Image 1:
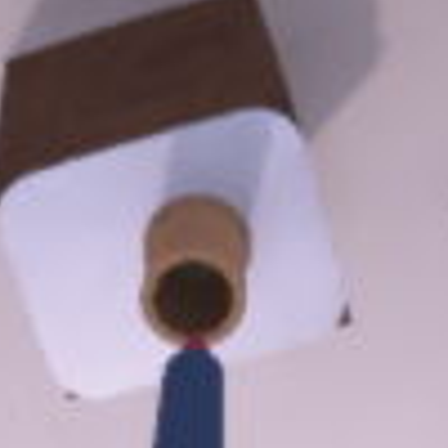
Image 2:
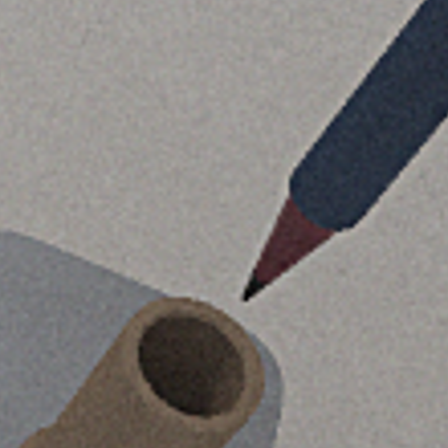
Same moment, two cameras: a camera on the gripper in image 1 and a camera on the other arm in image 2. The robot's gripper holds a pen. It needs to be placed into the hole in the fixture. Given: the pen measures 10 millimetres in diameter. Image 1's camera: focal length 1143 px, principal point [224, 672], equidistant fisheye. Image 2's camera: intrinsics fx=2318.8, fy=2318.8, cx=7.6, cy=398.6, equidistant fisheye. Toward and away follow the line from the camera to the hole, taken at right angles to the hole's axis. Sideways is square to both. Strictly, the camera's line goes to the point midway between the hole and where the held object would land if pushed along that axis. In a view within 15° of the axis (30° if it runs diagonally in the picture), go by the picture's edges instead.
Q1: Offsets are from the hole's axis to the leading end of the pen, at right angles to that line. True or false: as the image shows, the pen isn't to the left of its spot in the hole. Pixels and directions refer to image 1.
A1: True

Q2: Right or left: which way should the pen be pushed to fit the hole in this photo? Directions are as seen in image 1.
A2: It should be pushed to the left.

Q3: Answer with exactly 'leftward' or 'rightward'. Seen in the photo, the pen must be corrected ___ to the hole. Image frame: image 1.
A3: leftward
